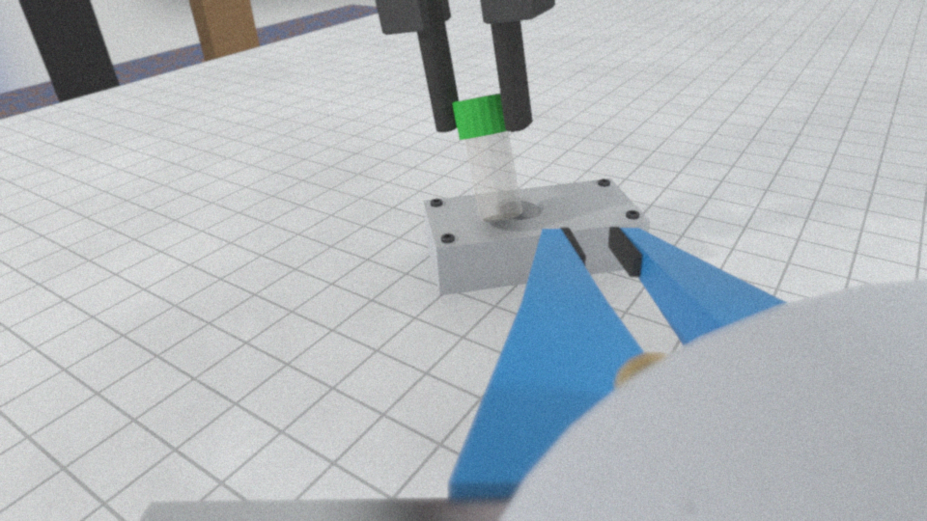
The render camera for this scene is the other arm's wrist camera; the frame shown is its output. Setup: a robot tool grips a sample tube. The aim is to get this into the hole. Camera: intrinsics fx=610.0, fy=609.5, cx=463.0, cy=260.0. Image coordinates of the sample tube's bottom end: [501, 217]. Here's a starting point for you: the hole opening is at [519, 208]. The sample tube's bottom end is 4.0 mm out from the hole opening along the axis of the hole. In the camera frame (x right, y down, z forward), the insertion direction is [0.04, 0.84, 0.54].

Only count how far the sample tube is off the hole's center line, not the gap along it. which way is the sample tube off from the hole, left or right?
left
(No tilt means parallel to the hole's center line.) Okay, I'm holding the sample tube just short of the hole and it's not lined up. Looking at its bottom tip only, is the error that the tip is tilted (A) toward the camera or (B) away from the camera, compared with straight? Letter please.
A
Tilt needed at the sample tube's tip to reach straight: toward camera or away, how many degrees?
Away, 18°
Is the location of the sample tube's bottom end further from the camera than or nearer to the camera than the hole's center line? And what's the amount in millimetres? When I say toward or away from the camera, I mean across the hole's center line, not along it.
15.7 mm nearer
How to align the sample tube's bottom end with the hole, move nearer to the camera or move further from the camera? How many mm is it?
15.7 mm further
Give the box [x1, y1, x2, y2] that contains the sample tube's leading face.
[482, 212, 520, 221]
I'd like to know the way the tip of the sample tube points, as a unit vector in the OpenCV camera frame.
[0.19, 0.96, 0.23]
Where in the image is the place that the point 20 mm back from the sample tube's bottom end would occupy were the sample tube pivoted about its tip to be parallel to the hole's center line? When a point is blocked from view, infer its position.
[500, 173]
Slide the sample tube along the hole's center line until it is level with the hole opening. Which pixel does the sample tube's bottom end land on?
[501, 225]
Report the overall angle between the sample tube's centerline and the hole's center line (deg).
21
